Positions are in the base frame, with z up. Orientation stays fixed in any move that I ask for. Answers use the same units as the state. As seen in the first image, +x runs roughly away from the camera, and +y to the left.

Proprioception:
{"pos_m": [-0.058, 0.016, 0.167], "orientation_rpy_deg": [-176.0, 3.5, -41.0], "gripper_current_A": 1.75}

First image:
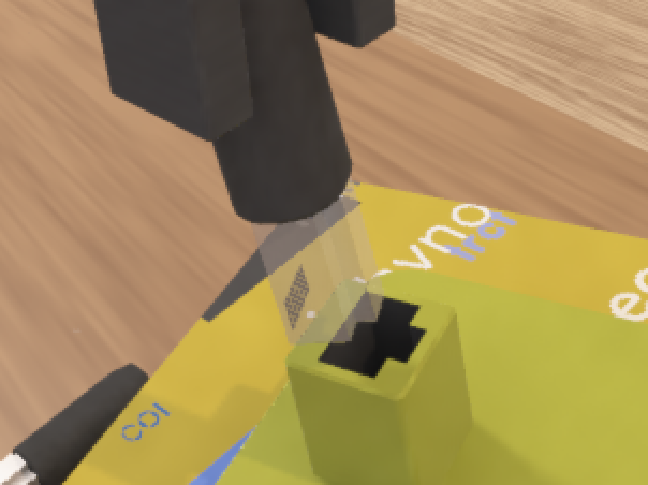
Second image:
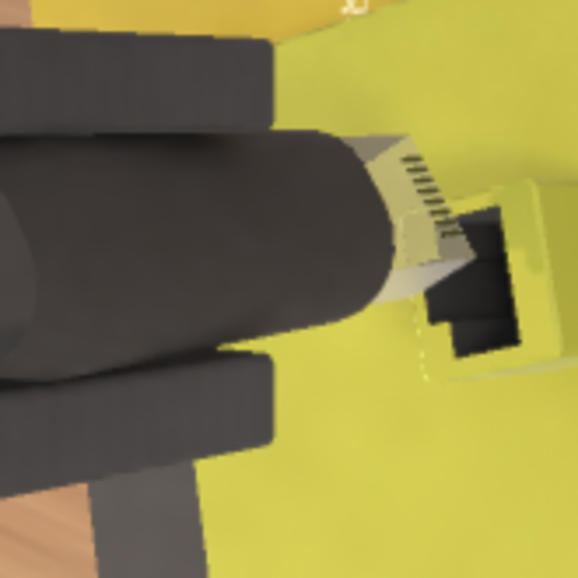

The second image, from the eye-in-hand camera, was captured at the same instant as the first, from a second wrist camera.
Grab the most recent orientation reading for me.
[-176.0, 3.5, -41.0]
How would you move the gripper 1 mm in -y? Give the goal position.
[-0.058, 0.015, 0.167]
